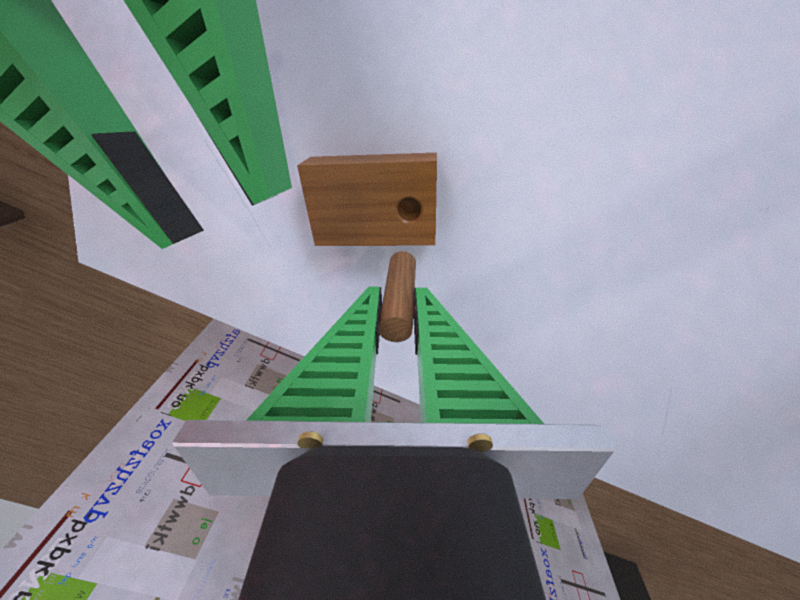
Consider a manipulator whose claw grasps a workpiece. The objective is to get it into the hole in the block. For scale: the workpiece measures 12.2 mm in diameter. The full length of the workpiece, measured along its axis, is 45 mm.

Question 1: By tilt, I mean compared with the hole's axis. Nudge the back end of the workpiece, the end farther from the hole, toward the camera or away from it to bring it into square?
Toward the camera

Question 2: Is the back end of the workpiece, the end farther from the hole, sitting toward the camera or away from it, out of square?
Away from it

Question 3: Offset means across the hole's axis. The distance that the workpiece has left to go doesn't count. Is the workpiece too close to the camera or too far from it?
Too far

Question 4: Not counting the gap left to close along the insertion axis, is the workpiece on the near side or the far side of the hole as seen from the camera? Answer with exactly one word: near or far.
far

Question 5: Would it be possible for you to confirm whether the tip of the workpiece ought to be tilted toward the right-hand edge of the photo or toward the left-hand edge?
It ought to be tilted toward the right-hand edge.

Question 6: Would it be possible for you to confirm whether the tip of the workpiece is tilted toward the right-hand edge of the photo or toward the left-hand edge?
It is tilted toward the left-hand edge.
